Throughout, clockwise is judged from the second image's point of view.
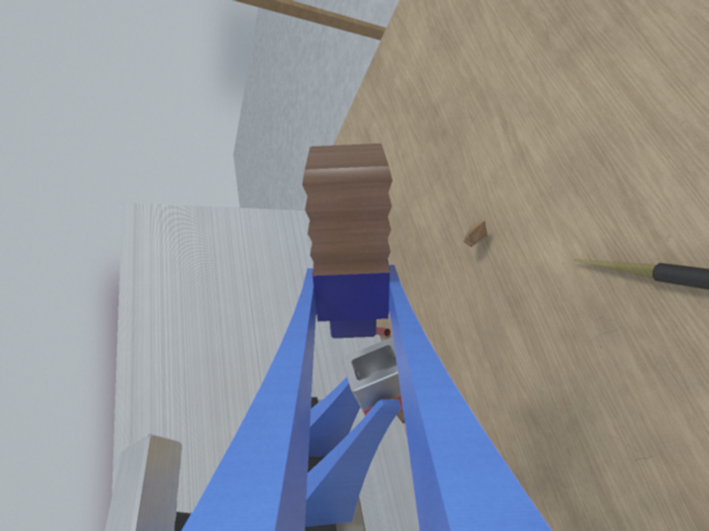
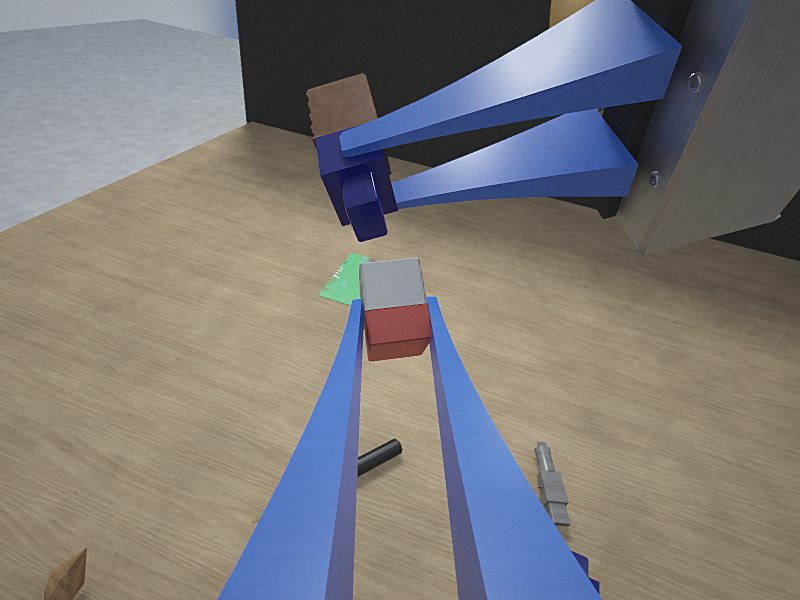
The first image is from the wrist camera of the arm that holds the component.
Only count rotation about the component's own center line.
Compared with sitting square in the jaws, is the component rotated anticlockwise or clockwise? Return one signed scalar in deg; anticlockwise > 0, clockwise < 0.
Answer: 0
